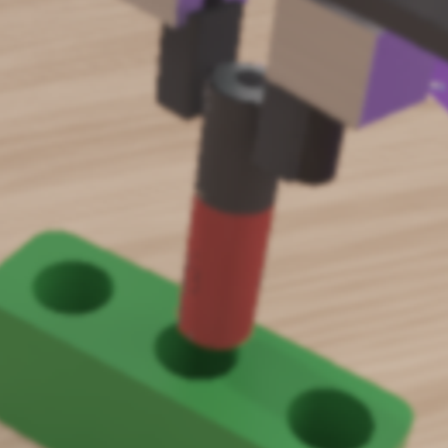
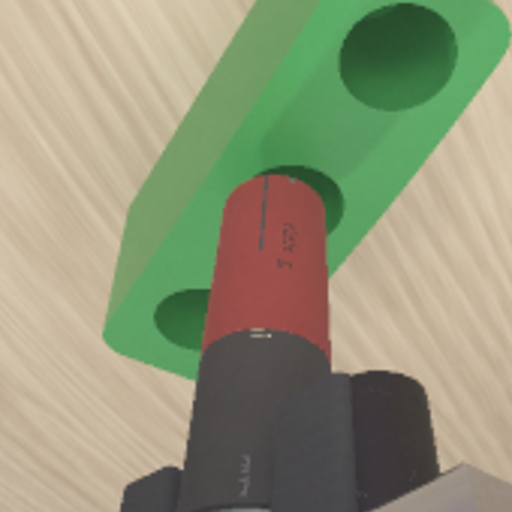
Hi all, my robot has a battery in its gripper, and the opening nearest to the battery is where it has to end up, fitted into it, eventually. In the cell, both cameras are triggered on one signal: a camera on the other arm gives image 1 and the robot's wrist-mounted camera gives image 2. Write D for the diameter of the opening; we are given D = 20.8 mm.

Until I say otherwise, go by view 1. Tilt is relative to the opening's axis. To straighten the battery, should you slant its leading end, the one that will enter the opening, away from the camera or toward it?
away
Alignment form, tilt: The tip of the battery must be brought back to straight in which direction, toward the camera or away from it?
The tip must be brought back 4° away from the camera.
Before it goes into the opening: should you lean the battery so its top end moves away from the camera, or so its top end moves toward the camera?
toward
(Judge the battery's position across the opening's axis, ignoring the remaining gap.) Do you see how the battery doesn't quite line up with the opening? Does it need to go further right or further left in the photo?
It needs to go further left.
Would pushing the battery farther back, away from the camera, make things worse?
Yes
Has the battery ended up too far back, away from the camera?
Yes
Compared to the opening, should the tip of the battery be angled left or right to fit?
Right.
